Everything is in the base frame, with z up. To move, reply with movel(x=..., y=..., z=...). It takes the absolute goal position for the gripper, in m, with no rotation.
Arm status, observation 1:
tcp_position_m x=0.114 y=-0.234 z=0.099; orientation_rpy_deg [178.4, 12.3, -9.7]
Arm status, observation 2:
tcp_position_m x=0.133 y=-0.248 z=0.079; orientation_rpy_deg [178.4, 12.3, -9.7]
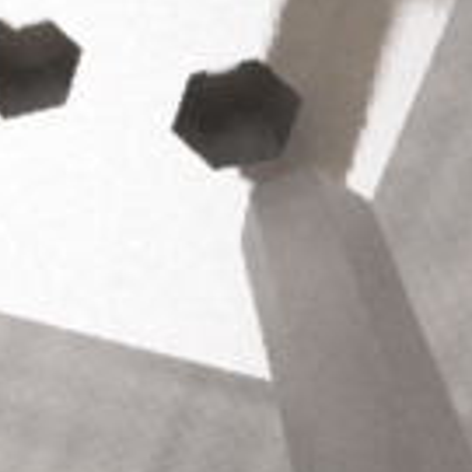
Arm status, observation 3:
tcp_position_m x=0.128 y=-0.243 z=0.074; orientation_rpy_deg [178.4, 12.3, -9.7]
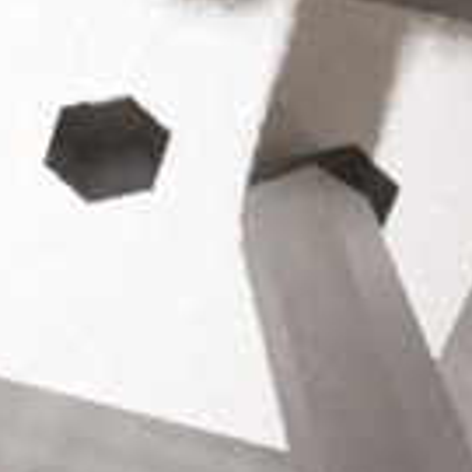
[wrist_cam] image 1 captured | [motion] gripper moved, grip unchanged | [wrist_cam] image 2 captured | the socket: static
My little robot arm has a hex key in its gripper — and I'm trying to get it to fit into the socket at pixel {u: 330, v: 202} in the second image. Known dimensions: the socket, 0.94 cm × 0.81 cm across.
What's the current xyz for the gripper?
x=0.128 y=-0.243 z=0.074

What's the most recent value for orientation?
[178.4, 12.3, -9.7]

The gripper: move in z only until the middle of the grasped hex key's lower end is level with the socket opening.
movel(x=0.128, y=-0.243, z=0.073)

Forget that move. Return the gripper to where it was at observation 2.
movel(x=0.133, y=-0.248, z=0.079)
